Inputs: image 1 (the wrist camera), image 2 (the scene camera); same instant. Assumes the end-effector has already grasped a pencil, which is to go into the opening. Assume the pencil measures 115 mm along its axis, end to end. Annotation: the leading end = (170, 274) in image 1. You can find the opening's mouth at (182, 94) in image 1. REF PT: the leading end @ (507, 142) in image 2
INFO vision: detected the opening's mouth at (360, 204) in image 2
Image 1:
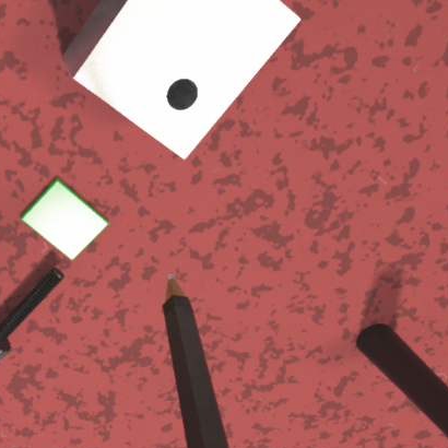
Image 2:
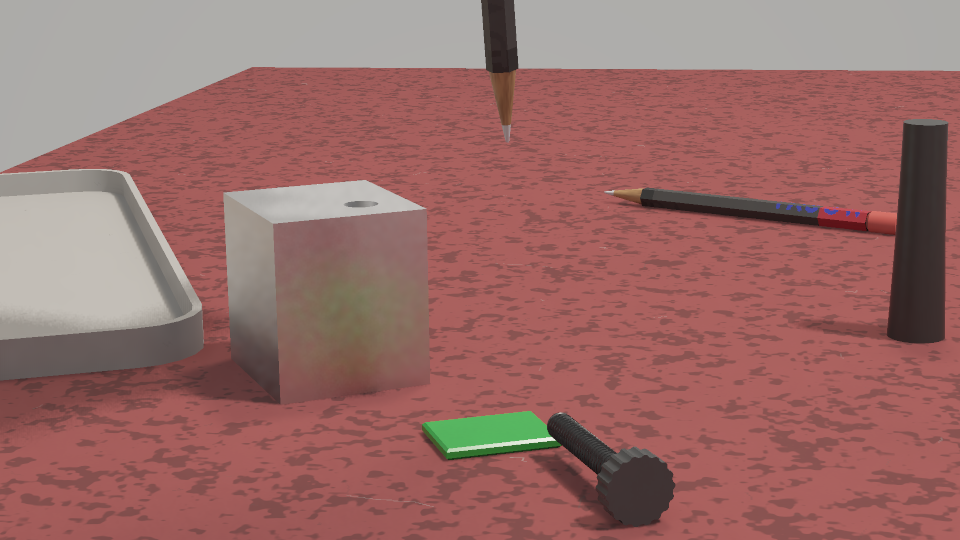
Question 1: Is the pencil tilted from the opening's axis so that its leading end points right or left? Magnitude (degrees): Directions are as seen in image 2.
right, 4°

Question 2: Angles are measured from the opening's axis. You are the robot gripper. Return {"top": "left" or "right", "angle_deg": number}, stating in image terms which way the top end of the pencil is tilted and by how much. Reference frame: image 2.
{"top": "left", "angle_deg": 4}

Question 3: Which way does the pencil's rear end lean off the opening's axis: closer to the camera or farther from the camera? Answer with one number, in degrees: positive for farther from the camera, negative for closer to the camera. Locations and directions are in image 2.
-7

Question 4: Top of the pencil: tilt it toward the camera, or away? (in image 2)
Away

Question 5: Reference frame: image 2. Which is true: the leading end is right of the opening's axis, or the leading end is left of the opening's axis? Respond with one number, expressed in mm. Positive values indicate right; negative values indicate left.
34

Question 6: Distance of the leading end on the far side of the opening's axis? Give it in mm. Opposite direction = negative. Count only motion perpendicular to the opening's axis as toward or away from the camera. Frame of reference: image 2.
-26

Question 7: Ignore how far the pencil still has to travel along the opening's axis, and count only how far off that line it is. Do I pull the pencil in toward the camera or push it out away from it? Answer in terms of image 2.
Push it out away from the camera, 26 mm.
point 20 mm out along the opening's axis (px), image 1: (204, 110)
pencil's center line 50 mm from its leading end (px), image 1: (197, 397)
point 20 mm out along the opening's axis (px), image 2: (358, 122)
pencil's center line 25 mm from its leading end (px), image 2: (499, 33)
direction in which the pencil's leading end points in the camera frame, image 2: [0.07, 0.94, 0.34]
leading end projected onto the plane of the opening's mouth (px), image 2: (508, 223)
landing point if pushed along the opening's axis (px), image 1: (155, 245)
